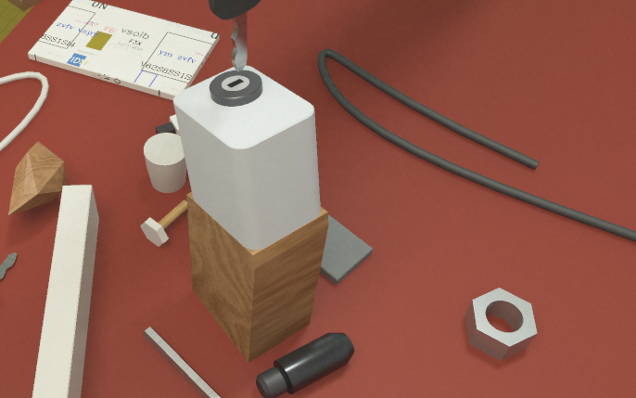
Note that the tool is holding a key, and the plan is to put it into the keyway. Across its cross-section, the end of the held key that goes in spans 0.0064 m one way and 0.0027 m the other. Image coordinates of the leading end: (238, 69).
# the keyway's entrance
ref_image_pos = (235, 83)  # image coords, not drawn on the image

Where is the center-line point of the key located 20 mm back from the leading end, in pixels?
(238, 32)
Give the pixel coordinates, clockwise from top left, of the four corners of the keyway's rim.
(226, 85), (239, 78), (244, 81), (230, 88)
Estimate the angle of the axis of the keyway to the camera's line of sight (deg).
59
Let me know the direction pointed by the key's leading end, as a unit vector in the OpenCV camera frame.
[0.03, 0.61, 0.79]
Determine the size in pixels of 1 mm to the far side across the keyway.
1.2
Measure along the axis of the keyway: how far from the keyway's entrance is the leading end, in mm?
7.7 mm
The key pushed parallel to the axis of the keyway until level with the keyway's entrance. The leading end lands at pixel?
(240, 84)
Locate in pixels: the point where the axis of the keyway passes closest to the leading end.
(233, 68)
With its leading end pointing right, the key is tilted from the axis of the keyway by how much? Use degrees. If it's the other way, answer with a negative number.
-6
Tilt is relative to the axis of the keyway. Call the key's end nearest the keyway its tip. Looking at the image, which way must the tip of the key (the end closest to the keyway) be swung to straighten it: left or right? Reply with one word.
right
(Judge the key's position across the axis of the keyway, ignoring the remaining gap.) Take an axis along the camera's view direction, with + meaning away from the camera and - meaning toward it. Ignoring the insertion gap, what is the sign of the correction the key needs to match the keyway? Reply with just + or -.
+
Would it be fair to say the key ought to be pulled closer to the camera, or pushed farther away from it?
pushed
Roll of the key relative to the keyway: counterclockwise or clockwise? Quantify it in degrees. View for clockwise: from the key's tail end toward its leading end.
Unclear from this view: probably between 18° clockwise and 13° counterclockwise. A closer look or another angle would help.
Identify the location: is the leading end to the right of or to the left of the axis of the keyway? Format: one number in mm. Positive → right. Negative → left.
2.3
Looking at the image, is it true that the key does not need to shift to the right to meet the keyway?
Yes
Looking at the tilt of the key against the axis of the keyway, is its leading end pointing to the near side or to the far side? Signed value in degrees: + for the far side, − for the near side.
12
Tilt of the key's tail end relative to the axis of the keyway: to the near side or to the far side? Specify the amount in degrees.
12° to the near side
